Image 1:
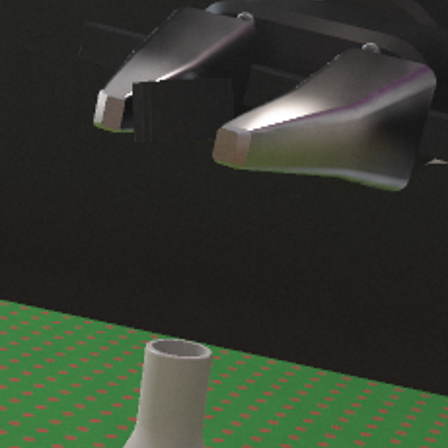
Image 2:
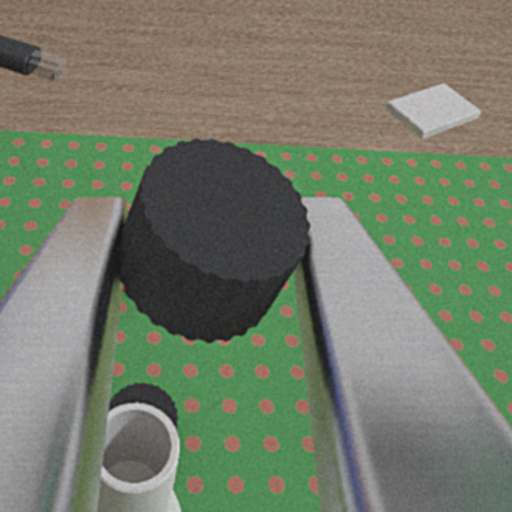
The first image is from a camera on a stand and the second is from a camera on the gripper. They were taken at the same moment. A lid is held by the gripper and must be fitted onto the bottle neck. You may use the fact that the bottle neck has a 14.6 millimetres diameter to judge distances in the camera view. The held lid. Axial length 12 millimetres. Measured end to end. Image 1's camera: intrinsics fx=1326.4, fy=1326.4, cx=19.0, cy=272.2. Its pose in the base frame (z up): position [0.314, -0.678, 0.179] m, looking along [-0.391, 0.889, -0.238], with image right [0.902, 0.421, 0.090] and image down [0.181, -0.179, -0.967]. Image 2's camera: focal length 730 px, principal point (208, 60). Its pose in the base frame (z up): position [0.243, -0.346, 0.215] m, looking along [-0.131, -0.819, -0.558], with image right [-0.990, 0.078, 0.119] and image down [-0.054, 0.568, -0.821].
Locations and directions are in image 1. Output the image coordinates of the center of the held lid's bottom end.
(183, 140)
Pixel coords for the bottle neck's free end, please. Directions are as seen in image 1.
(179, 348)
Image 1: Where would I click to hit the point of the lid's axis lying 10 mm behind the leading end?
(182, 93)
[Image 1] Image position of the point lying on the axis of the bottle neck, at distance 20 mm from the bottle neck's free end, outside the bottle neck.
(190, 259)
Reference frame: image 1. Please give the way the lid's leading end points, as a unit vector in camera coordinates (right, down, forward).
[0.04, 0.99, 0.09]
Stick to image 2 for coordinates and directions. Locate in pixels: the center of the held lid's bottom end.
(196, 266)
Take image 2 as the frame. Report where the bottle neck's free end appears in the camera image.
(134, 444)
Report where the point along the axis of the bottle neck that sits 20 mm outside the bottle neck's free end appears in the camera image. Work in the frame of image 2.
(143, 373)
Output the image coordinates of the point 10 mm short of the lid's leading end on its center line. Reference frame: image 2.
(220, 217)
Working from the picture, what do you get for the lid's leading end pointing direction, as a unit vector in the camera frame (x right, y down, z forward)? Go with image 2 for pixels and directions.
[-0.30, 0.75, 0.59]
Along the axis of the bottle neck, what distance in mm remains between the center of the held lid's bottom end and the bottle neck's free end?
45.0 mm
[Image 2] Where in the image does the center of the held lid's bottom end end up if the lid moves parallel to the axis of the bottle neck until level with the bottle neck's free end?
(165, 450)
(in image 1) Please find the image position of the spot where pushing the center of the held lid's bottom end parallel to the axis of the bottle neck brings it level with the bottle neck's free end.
(159, 342)
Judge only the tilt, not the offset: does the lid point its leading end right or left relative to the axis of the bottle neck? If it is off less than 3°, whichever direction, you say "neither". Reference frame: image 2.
Left
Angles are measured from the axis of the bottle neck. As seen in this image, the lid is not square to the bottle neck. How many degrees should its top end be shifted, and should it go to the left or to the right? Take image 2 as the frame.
11 degrees, to the left
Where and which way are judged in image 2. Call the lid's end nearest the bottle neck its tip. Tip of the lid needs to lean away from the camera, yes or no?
No
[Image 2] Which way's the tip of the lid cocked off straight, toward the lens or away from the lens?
Away
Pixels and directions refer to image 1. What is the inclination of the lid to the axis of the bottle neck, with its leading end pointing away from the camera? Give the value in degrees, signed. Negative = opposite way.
-7
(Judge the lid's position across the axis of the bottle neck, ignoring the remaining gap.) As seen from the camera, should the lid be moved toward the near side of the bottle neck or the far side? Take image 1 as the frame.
near
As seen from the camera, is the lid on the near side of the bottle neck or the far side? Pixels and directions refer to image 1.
far
